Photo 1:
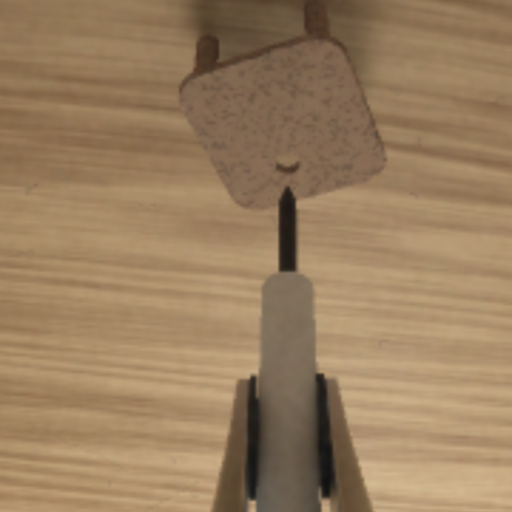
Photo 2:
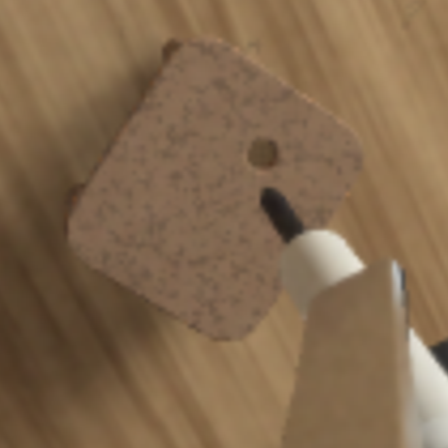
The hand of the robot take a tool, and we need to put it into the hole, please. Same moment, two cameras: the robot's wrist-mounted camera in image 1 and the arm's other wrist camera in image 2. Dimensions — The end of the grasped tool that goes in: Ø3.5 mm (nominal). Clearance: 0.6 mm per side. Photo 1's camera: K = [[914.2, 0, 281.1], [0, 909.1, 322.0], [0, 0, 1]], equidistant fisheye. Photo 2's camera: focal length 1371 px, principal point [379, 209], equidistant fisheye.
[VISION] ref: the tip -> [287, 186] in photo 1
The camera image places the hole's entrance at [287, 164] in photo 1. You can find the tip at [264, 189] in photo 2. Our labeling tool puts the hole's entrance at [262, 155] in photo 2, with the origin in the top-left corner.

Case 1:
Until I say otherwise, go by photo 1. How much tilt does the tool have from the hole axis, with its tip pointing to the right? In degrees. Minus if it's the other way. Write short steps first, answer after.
Tip at [287, 186]
50 mm back along its center line: [288, 364]
If it were straight, that would be at [293, 380]
The difference has a component of 4.8 px to the left
At about 6.03 px/mm, that's 4.8 / 6.03 = 0.8 mm
Its back end leans asin(0.8 / 50) = 1° that way, so its tip points to the right
So: 1

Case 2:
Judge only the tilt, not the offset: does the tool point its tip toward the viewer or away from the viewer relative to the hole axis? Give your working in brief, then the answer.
If it were straight, the tool would be seen about 41° from end-on
It's seen about 36° from end-on
Its back end leans 41 - 36 = 5° toward the viewer, so its tip points away from the viewer
So: Away

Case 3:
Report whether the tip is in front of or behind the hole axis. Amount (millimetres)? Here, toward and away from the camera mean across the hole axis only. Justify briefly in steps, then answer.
Photo 1: tip at [287, 186], hole at [287, 164]
Photo 2: tip at [264, 189], hole at [262, 155]
Let g be the gap along the axis, d the offset away from photo 1's camera, and s the offset to the right in photo 1
s ≈ -0.2 mm
In photo 1 it looks 4.6 mm out along the axis: 0.63 g + 0.77 d = 4.6
In photo 2 it looks 3.6 mm across the axis (down is positive): -0.97 d - 0.22 s = 3.6
Solving: g = 11.8 mm, d = -3.7 mm
So: 3.7 mm in front

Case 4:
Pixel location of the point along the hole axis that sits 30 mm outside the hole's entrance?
[291, 261]

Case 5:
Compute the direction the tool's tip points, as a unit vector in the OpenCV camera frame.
[0.00, -0.70, 0.72]

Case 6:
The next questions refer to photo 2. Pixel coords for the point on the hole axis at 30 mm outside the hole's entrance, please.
[320, 202]

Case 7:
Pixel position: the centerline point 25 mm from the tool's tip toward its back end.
[302, 247]

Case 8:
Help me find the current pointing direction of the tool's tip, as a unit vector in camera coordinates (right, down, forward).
[-0.27, -0.31, 0.91]

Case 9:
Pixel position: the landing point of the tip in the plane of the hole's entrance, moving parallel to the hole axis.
[245, 171]

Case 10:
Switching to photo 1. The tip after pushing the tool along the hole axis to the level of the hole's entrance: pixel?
[286, 151]
